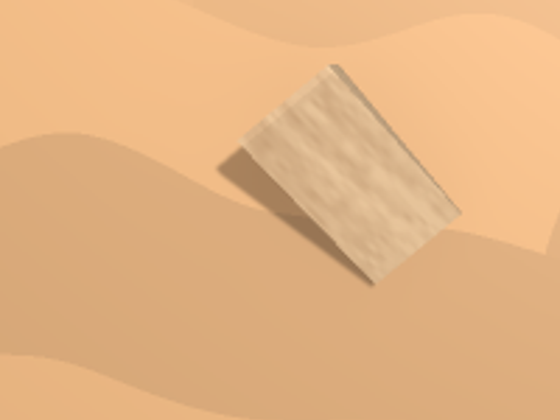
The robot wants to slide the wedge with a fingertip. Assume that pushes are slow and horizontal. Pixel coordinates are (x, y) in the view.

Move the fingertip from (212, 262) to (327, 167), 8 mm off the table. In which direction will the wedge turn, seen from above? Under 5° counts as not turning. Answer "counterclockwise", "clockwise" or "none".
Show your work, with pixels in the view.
In the view, it goes mostly right.
The center of mass is at (339, 158).
The push's line passes through the center of mass.
Pushing right, through the center of mass, slides it with almost no turn.
Answer: none
